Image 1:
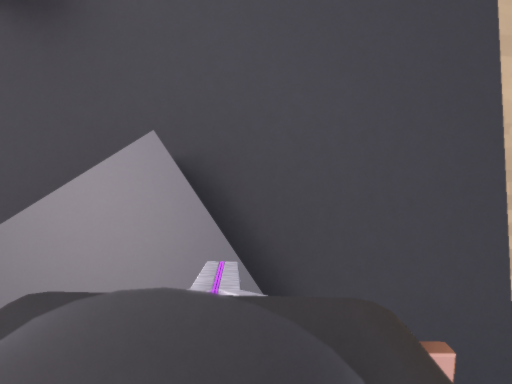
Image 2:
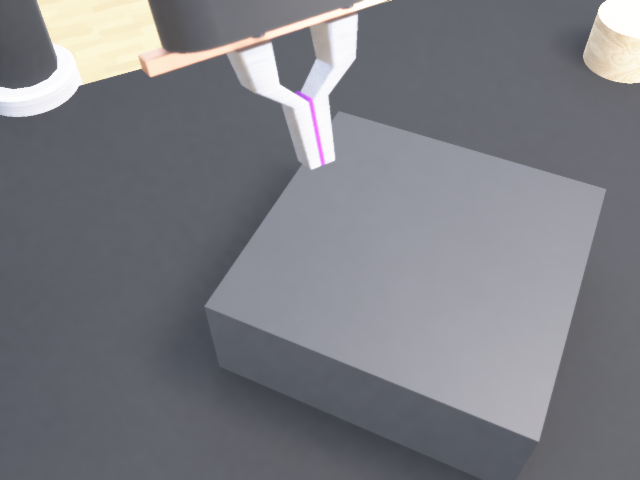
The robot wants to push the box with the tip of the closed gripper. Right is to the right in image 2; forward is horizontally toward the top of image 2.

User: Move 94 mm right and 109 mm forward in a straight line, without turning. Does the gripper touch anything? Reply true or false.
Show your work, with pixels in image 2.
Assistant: Path of the gripper's tip: (316, 160) to (504, 8)
Height above the table: 203 mm to 203 mm
Nothing is in the way.
Answer: false
